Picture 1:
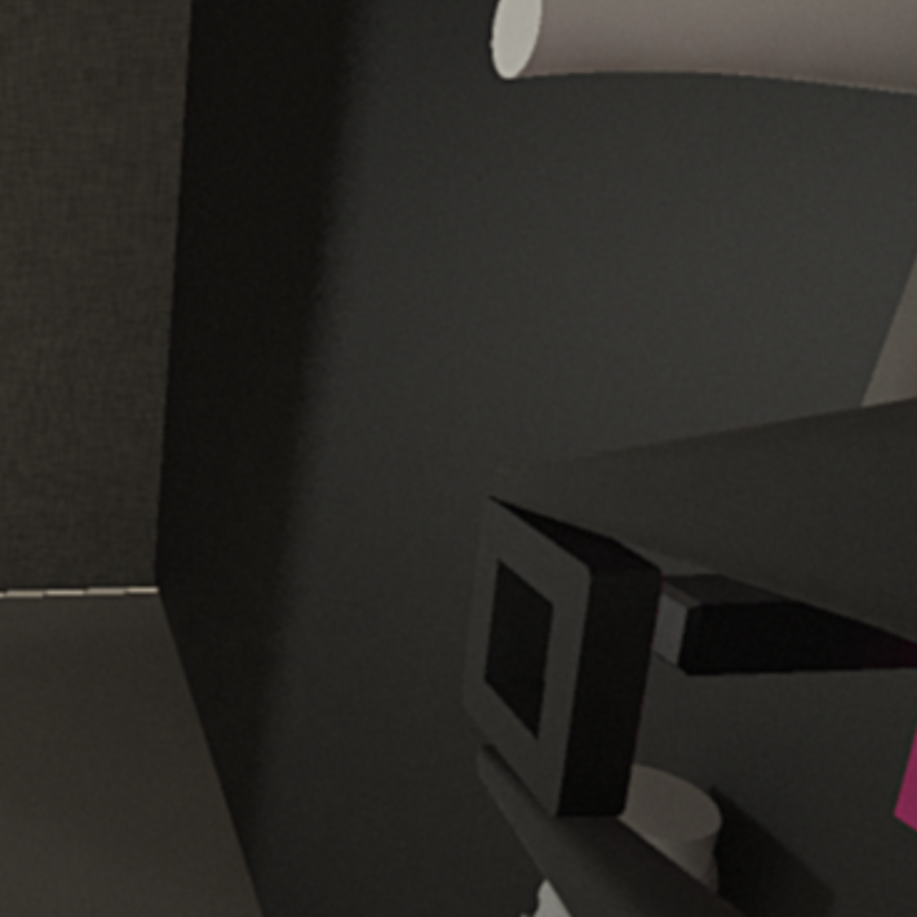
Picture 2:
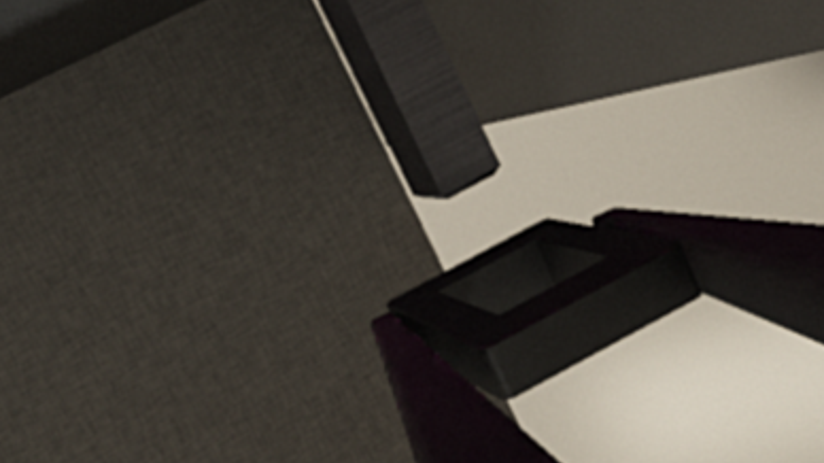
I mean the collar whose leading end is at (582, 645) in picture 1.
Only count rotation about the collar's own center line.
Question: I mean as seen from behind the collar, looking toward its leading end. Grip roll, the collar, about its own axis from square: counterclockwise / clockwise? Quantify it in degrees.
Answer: clockwise, 8.3°

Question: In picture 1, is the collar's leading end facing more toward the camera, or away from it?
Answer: away

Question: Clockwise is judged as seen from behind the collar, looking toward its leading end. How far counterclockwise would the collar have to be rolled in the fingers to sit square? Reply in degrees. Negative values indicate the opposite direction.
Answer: 8.3
